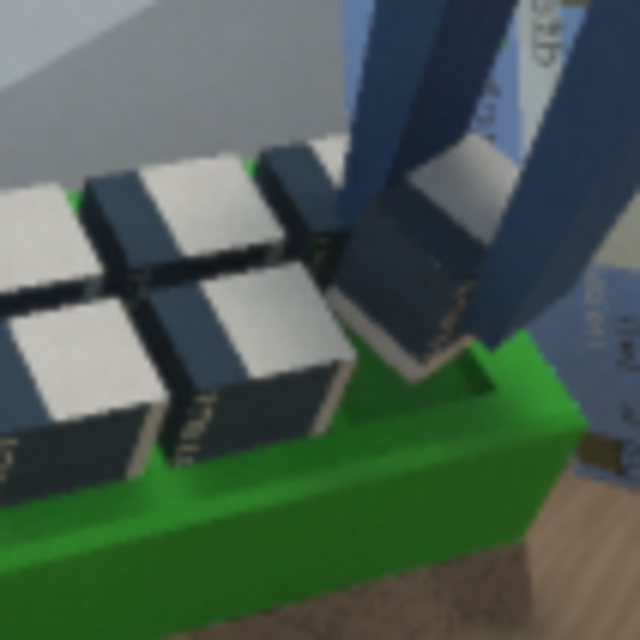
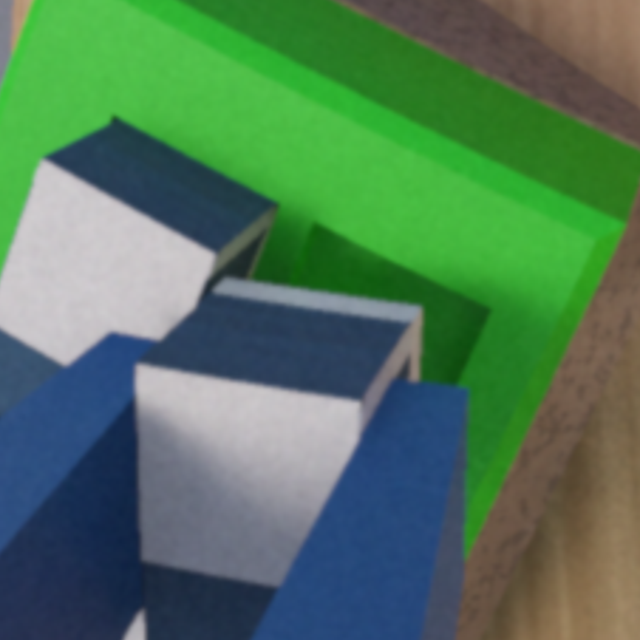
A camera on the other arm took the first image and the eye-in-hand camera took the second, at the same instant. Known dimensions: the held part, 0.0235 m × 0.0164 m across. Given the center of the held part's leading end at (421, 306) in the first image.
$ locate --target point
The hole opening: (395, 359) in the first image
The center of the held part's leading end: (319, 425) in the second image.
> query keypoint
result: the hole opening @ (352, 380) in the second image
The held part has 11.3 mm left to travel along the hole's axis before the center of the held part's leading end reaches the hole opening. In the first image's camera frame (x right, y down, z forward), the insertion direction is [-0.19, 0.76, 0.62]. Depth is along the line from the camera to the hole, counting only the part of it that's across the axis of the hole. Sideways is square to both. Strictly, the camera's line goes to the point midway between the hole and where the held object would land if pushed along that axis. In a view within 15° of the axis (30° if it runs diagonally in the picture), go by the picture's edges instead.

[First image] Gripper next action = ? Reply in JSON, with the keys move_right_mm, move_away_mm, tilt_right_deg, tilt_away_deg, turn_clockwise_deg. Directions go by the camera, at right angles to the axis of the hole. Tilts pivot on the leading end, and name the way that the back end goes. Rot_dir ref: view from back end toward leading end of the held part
{"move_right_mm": -0.2, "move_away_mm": -0.2, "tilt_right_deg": 0, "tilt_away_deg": 0, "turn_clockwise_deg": 20}

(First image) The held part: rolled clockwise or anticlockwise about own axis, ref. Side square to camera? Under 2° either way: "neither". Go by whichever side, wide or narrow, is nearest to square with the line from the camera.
clockwise

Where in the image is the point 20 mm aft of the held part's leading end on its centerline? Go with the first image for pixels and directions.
(468, 206)

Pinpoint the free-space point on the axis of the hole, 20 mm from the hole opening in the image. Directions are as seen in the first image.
(440, 264)

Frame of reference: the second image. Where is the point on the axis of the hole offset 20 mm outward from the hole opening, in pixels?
(289, 470)

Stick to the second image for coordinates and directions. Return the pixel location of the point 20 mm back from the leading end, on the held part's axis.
(247, 531)

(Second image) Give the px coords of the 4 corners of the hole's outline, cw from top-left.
(313, 220), (492, 308), (391, 529), (221, 445)

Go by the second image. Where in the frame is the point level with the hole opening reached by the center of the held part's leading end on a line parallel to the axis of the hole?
(352, 378)

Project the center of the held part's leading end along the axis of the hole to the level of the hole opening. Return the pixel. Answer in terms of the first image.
(397, 359)
